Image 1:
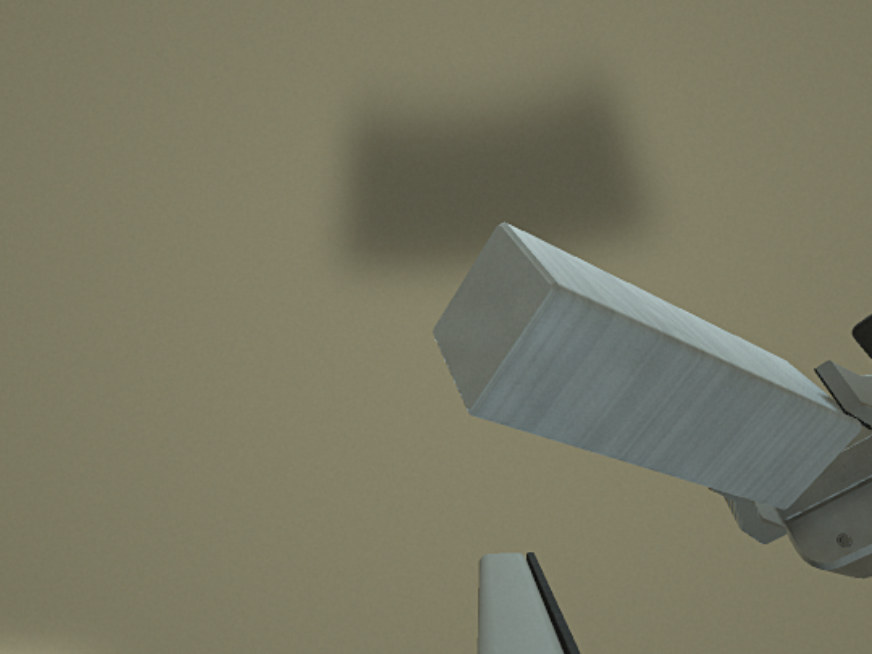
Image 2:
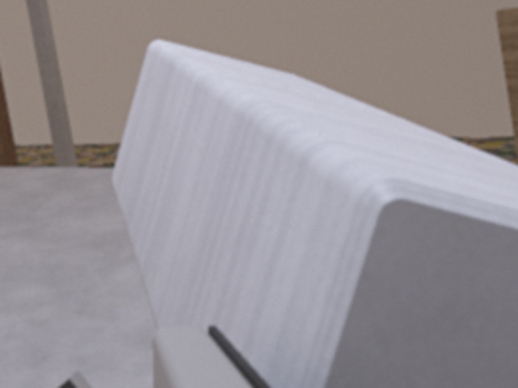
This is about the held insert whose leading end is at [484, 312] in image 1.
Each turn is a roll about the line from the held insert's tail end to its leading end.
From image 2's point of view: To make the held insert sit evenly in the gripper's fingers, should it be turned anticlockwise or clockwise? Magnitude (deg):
Anticlockwise, 15 deg
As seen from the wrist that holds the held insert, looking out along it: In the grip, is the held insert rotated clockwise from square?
Yes
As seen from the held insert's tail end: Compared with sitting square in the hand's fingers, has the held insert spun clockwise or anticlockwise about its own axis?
Clockwise
